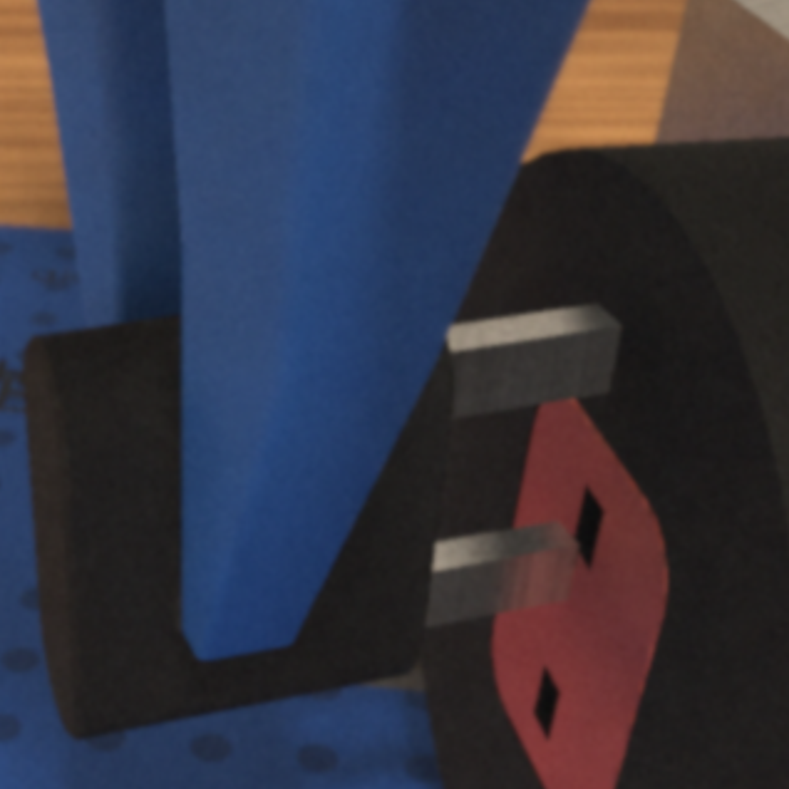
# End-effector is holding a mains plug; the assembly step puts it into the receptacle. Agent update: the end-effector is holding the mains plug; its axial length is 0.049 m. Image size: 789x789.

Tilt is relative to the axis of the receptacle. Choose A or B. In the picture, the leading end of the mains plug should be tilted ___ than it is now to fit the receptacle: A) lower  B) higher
A
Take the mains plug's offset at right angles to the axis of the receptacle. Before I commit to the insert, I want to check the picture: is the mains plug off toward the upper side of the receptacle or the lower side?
It's off toward the upper side in the picture.
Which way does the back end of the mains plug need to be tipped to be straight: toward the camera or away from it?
The back end needs to be tipped away from the camera.
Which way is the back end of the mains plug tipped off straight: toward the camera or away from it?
The back end is tipped toward the camera.
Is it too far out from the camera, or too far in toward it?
Too far in toward the camera, 13.4 mm.
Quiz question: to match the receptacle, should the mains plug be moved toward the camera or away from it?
Away from it
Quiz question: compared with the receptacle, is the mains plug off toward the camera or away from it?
Toward it
